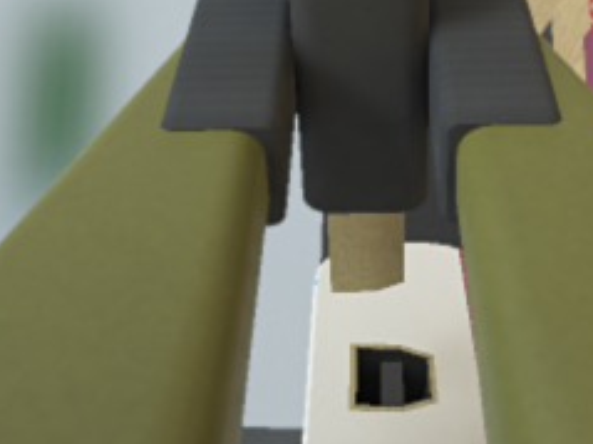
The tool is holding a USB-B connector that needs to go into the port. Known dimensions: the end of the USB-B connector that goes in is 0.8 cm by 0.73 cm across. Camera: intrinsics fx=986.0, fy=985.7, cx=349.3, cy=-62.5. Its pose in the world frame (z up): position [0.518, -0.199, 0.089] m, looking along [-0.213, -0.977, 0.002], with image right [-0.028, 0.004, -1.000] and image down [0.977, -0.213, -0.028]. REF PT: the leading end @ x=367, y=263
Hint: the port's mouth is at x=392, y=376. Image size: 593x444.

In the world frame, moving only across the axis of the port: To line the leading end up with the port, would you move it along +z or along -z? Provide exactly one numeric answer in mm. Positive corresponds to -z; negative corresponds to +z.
3

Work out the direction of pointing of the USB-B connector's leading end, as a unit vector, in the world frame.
[0.78, -0.63, -0.05]

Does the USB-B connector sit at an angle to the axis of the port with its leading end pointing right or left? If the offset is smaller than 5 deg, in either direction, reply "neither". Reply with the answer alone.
neither

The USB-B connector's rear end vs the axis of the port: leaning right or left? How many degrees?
left, 3 deg

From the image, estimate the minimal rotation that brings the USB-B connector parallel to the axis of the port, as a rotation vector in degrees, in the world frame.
[-2, -3, 9]

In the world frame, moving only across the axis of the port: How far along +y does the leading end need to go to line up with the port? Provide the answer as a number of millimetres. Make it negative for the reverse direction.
0

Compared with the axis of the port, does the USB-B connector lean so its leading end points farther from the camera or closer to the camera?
farther

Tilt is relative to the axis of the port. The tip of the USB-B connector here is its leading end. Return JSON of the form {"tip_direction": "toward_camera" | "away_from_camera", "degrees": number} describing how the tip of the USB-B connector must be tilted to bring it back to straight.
{"tip_direction": "toward_camera", "degrees": 10}

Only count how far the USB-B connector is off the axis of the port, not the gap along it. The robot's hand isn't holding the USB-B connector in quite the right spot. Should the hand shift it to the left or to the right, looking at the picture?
It should shift it to the right.

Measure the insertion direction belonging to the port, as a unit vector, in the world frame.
[0.87, -0.49, 0.00]

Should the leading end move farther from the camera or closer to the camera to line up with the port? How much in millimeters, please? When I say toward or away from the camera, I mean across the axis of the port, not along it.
0 mm
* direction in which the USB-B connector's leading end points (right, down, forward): [0.03, 0.89, 0.45]
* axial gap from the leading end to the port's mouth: 14 mm
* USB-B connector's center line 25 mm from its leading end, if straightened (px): x=376, y=38
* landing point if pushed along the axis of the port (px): x=363, y=376
